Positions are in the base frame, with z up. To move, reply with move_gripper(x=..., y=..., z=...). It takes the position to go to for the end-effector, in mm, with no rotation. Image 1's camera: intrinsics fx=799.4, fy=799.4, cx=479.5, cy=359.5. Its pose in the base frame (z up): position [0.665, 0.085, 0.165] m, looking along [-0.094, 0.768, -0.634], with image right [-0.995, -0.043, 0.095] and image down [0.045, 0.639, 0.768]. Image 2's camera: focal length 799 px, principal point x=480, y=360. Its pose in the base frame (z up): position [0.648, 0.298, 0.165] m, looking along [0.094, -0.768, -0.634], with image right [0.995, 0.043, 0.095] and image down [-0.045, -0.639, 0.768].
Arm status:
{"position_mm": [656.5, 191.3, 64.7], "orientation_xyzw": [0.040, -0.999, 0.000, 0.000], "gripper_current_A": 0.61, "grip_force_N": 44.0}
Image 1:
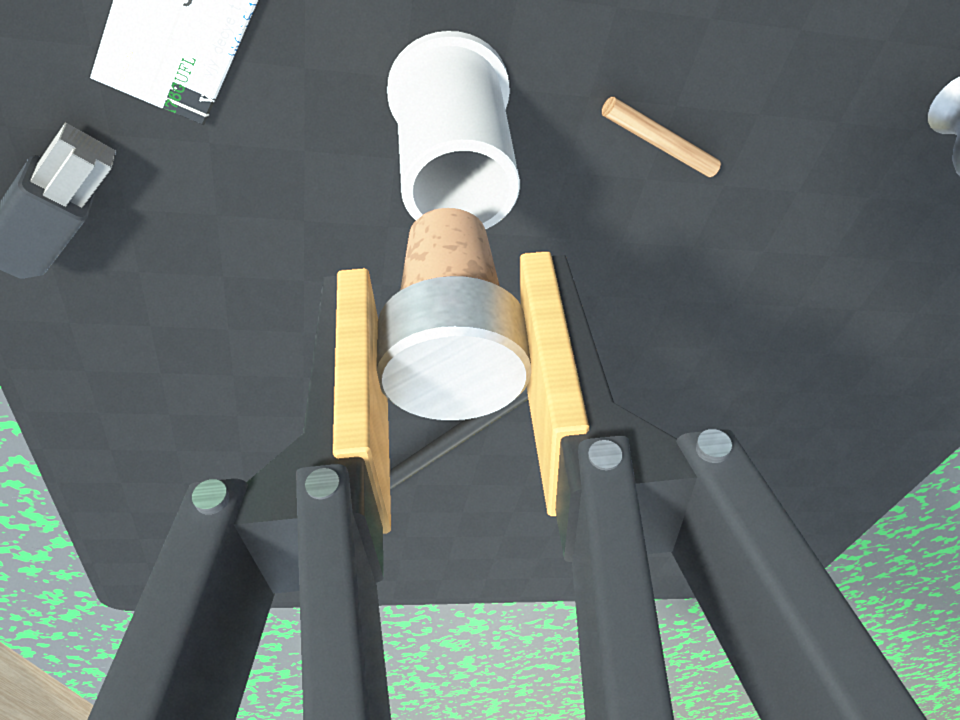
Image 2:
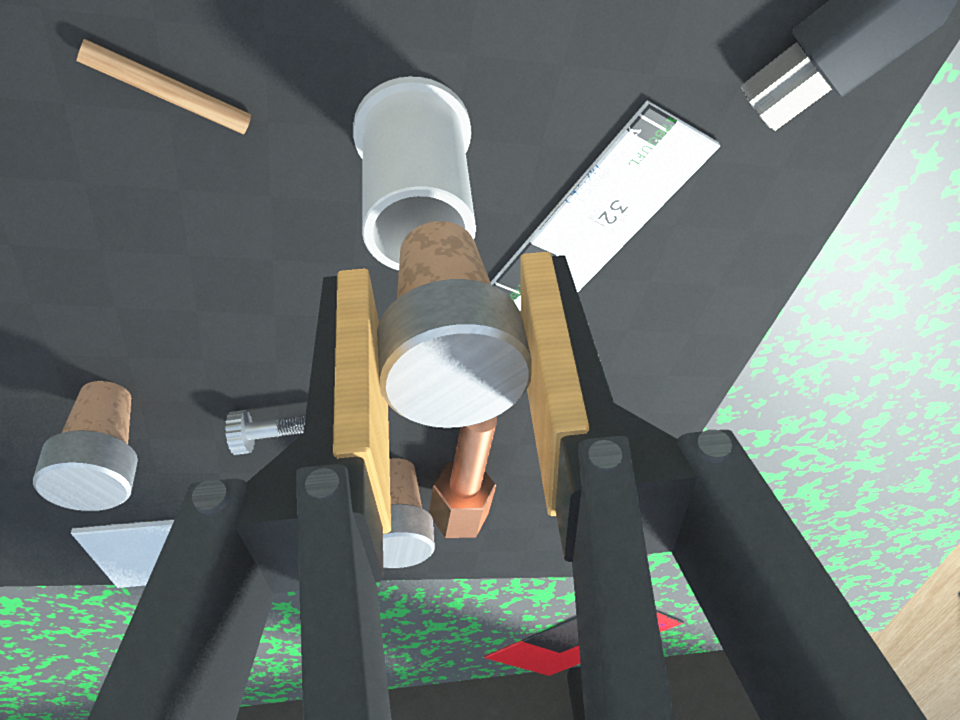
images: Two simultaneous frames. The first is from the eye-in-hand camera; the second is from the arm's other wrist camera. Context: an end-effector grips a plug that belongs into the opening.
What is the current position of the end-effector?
[656.5, 191.3, 64.7]
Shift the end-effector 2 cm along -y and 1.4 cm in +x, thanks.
move_gripper(x=670.5, y=171.3, z=64.7)
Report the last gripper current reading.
0.61 A
